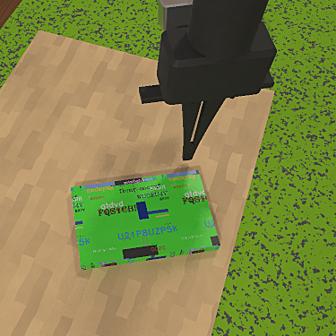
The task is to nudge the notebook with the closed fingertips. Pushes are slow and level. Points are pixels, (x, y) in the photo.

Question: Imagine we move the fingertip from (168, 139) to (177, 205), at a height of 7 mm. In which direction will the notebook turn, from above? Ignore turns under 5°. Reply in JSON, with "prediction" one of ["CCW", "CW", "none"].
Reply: {"prediction": "CW"}
